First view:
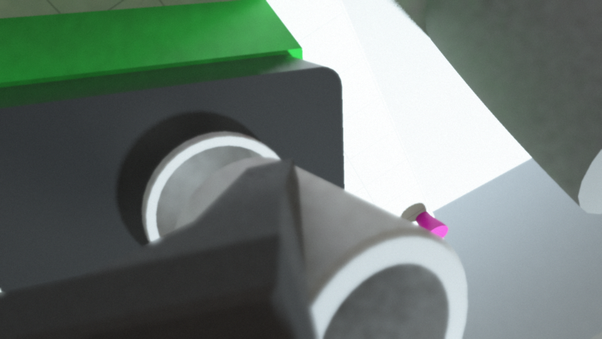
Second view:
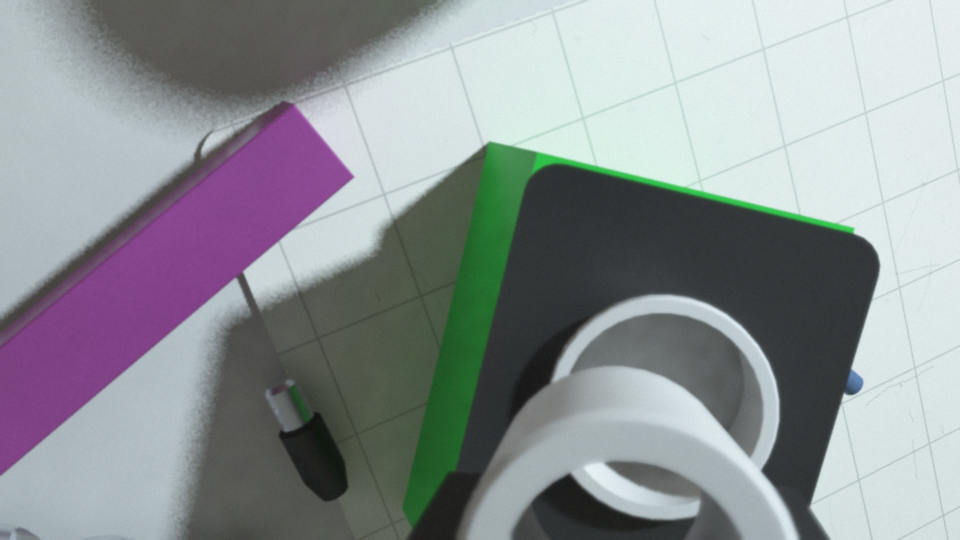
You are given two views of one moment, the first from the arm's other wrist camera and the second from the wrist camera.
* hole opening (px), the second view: [661, 410]
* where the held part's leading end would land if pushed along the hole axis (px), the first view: [204, 185]
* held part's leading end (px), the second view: [614, 486]
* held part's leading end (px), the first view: [252, 238]
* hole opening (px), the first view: [223, 210]
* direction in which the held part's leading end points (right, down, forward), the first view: [-0.52, -0.25, 0.82]
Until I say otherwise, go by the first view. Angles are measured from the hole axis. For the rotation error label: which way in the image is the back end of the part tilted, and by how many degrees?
Right, 6°
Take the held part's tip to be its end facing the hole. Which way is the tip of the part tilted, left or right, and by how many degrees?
Left, 6 degrees
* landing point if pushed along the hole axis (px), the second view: [611, 422]
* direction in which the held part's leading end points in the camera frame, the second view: [0.12, 0.00, 0.99]
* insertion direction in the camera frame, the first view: [-0.43, -0.29, 0.86]
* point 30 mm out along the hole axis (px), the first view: [259, 250]
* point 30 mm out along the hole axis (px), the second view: [672, 453]
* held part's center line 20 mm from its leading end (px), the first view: [296, 271]
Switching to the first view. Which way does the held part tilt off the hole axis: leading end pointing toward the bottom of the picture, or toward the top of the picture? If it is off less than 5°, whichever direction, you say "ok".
ok
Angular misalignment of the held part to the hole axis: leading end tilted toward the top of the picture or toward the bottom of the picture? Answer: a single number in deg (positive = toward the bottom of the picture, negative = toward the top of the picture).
1
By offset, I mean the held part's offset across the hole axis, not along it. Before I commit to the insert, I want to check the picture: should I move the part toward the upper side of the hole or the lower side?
Move it toward the lower side in the picture.
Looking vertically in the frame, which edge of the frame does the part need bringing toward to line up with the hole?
The bottom edge
